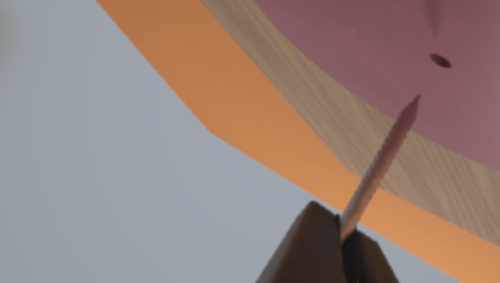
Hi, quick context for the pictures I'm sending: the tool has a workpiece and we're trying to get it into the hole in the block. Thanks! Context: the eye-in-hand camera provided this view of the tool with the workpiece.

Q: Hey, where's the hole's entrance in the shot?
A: [440, 60]

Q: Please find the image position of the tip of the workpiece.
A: [419, 95]

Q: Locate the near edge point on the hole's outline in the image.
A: [442, 56]

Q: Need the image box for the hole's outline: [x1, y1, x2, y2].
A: [429, 53, 451, 68]

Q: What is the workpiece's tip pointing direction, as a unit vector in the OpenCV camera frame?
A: [0.51, -0.81, 0.30]

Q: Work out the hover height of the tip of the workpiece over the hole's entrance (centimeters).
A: 0.9

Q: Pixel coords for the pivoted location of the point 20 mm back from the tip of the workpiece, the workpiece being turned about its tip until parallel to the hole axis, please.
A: [376, 167]

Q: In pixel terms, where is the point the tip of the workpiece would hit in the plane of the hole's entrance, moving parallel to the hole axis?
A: [438, 63]

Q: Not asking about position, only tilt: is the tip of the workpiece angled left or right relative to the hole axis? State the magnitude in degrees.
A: 1° left

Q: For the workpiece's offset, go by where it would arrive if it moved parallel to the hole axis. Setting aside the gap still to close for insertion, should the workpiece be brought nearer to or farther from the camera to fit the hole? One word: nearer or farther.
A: nearer

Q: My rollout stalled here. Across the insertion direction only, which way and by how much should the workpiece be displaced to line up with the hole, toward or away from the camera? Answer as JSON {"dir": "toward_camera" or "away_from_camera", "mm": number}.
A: {"dir": "toward_camera", "mm": 2}

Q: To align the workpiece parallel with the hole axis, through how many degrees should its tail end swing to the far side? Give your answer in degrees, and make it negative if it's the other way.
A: 5
